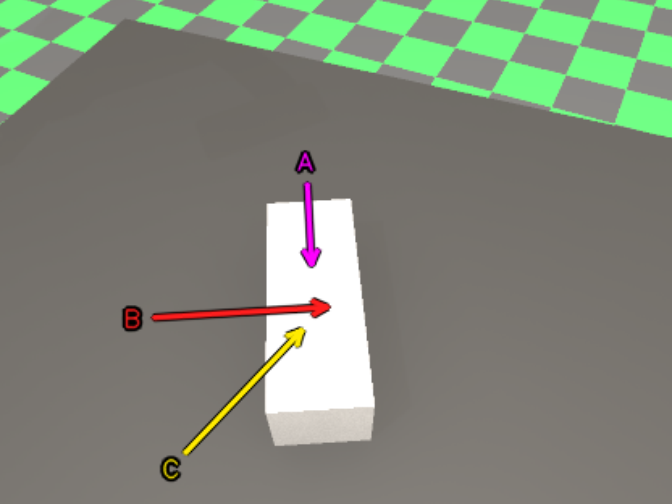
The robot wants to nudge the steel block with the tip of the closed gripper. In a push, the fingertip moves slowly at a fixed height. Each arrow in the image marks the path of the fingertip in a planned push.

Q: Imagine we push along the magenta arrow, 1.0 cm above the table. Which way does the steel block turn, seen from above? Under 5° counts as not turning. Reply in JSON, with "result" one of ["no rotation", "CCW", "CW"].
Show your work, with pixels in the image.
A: The push goes from [307, 184] to [311, 263].
In the image, it goes mostly down.
The center of mass is at [315, 313].
The push's line passes through the center of mass.
Pushing down, through the center of mass, slides it with almost no turn.
Answer: {"result": "no rotation"}
